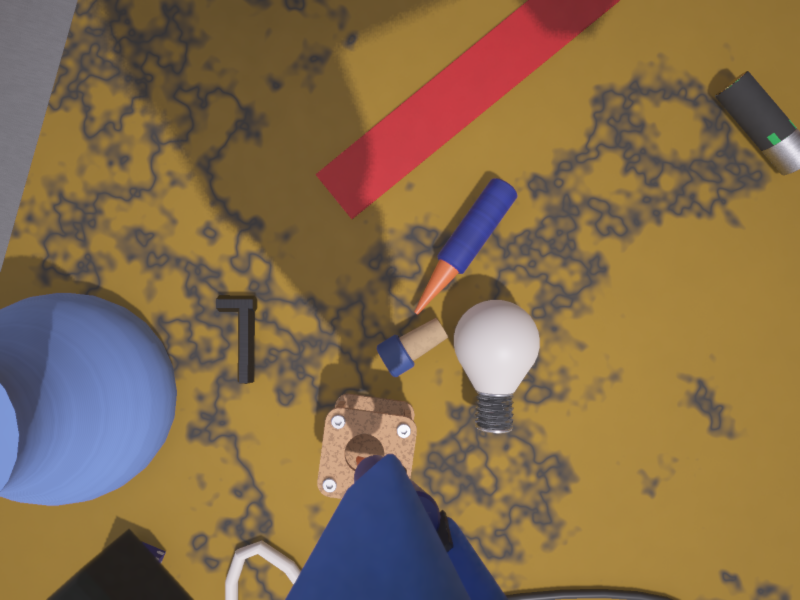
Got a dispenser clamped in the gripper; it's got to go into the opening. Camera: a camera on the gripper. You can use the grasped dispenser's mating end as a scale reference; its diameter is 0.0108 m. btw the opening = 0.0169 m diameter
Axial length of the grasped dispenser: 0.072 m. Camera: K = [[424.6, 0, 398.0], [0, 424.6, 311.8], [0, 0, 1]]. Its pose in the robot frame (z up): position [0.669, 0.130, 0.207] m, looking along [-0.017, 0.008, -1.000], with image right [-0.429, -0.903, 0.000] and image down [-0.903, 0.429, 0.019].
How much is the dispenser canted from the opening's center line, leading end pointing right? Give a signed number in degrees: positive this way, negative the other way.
-15
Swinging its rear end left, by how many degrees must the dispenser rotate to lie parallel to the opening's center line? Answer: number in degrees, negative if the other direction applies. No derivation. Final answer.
15
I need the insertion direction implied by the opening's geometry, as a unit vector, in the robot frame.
[0.00, 0.00, -1.00]
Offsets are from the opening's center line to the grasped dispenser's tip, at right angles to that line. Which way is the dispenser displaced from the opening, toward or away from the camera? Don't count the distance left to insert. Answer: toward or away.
away
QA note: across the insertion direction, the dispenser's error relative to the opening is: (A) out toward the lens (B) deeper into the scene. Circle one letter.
B
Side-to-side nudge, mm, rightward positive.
2.0 mm
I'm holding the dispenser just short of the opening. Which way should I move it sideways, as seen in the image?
Right.
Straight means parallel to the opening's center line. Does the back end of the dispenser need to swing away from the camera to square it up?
Yes
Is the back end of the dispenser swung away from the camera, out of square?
No
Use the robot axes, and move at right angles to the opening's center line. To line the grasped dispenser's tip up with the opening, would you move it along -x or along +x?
+x
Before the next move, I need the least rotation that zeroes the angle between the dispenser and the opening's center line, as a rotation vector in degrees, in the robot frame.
[-18, 1, 0]
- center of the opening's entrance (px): (364, 453)
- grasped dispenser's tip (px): (358, 458)
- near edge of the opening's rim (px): (369, 434)
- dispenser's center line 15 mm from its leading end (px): (366, 467)
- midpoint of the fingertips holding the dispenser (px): (402, 508)
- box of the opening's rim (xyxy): [344, 433, 384, 473]
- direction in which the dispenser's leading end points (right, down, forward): [-0.29, 0.10, 0.95]
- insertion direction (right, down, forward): [0.00, -0.02, 1.00]
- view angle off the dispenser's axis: 17 degrees
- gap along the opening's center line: 0.5 mm
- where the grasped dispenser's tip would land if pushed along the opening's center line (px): (358, 458)
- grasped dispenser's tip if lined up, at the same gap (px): (364, 454)
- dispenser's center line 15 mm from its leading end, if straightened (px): (354, 472)
